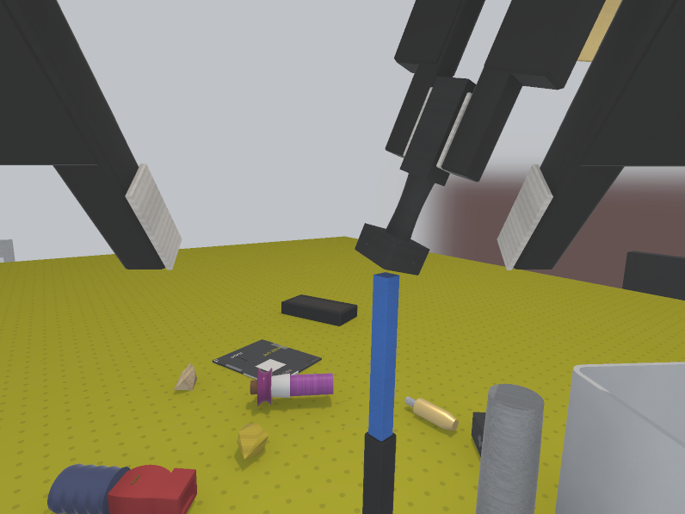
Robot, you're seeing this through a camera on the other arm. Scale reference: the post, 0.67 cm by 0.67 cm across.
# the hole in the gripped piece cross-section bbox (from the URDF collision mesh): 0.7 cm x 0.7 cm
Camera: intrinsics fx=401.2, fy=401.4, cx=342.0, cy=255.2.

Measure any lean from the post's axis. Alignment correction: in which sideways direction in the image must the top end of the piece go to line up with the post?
Left
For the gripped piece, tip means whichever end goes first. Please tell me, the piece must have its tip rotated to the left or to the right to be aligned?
To the right.
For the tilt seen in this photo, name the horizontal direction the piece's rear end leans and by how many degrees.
Right, 20.1°
